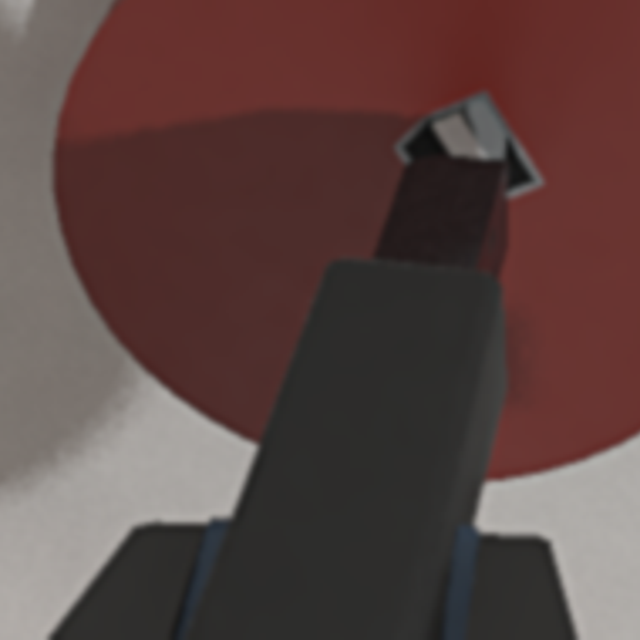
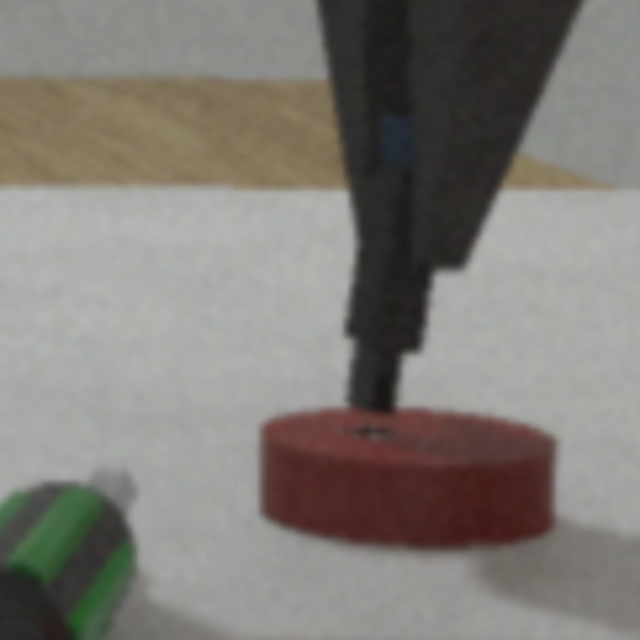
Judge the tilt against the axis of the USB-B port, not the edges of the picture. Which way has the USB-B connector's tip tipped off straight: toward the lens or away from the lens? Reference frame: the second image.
Away from the lens, by 2°.

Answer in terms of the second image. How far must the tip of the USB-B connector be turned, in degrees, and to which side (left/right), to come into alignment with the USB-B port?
7 degrees, right

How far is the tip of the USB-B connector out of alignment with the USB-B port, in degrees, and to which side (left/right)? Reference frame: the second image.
7 degrees, left
